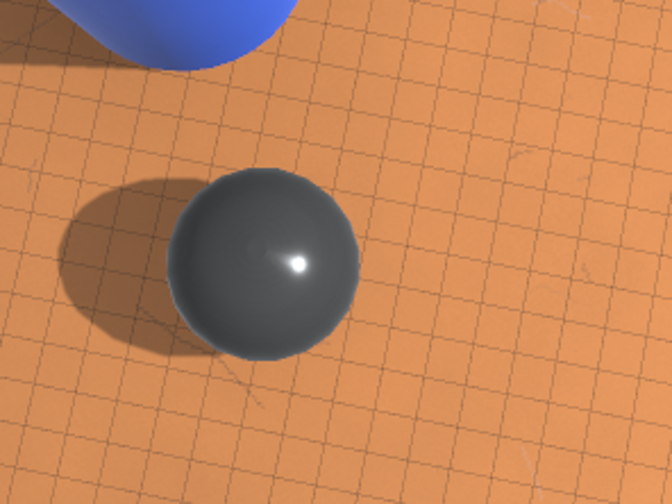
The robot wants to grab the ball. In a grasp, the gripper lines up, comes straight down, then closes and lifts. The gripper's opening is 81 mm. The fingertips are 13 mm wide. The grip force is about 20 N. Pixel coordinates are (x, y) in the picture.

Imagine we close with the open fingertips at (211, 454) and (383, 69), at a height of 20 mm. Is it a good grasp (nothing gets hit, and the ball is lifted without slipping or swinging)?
Yes
